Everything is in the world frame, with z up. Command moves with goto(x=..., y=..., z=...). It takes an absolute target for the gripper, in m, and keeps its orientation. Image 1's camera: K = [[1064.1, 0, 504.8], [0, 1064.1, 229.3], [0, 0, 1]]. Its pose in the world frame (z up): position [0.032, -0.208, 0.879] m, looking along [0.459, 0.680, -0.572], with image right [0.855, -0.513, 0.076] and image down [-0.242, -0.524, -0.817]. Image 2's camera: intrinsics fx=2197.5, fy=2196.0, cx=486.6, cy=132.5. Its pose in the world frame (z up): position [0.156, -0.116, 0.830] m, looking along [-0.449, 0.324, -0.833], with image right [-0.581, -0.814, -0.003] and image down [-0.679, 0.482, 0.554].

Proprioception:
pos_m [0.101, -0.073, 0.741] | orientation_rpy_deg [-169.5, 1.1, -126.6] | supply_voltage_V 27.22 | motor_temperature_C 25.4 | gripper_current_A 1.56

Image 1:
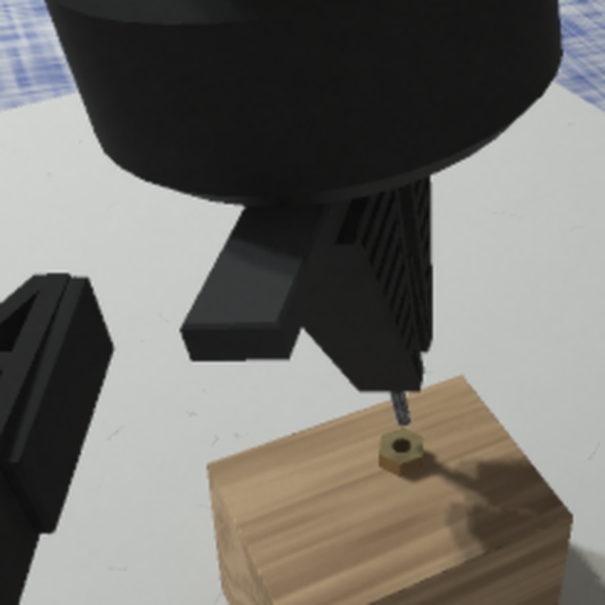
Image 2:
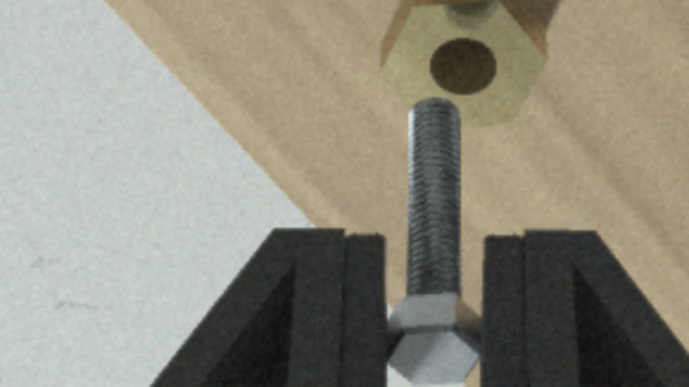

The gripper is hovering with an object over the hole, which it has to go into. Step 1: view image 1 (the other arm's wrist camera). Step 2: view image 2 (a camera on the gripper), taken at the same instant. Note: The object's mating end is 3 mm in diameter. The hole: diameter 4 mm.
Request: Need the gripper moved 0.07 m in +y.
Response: goto(x=0.101, y=-0.003, z=0.741)
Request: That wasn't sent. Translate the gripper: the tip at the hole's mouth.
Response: goto(x=0.100, y=-0.074, z=0.736)
